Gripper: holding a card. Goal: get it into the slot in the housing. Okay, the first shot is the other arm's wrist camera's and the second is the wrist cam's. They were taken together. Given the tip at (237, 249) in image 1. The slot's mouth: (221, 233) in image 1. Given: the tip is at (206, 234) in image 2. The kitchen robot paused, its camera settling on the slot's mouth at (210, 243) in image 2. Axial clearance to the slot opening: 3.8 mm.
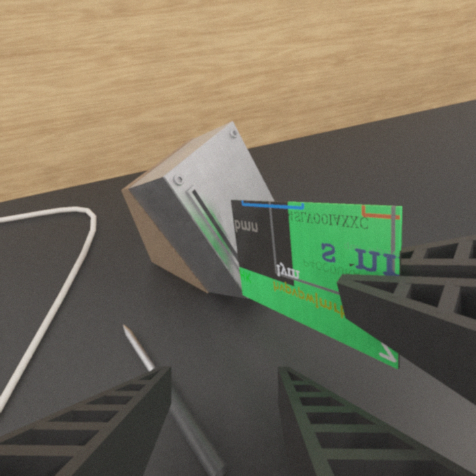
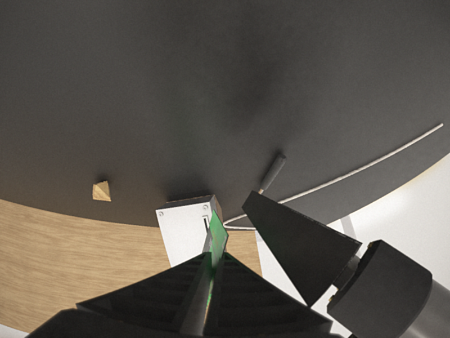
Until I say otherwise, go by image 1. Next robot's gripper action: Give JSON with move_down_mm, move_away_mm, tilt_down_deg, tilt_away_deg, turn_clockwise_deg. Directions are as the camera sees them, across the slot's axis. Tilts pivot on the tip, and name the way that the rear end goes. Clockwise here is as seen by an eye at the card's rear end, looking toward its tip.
{"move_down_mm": -8.5, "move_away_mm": -7.6, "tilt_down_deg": -9, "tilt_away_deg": 8, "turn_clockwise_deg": -26}
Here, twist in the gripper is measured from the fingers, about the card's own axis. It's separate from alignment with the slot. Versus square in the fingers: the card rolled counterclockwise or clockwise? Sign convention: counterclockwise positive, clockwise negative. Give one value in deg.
-16.0
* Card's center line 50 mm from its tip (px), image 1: (308, 268)
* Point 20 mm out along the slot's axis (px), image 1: (248, 232)
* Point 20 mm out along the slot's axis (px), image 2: (207, 251)
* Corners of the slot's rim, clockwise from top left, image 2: (203, 218), (205, 217), (216, 265), (214, 266)
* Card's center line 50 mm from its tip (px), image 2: (211, 253)
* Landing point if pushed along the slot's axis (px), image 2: (207, 233)
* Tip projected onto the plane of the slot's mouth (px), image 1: (232, 249)
